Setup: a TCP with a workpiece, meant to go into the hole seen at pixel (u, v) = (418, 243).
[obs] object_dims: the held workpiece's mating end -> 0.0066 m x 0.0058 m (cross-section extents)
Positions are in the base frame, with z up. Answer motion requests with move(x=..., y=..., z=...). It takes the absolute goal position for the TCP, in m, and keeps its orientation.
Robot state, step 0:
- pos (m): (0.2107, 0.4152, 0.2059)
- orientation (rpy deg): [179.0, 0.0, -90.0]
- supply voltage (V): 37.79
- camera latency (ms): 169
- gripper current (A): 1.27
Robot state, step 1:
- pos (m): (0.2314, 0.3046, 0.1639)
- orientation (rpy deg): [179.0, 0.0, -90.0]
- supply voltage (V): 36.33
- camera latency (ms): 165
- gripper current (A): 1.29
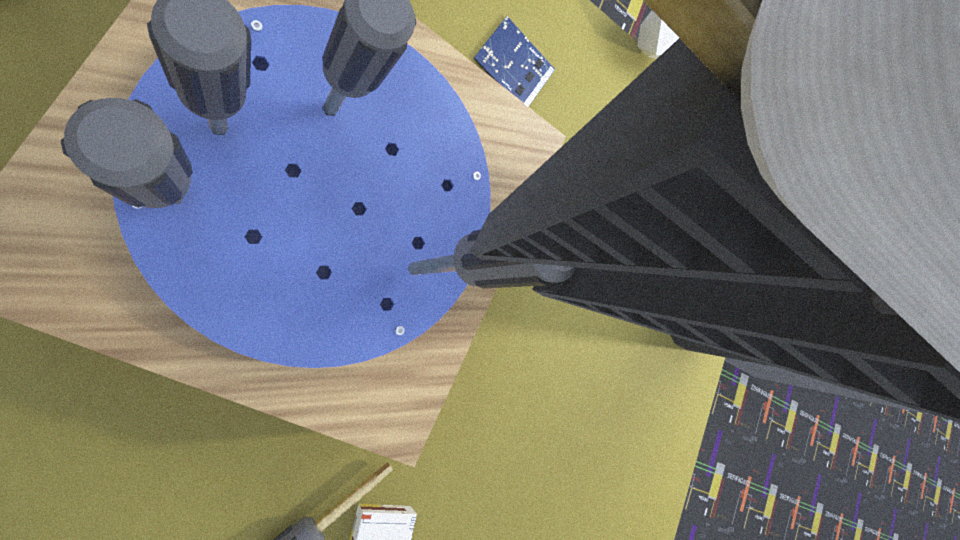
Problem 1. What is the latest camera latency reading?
165 ms
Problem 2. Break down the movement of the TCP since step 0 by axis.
(0.0207, -0.1106, -0.0420)
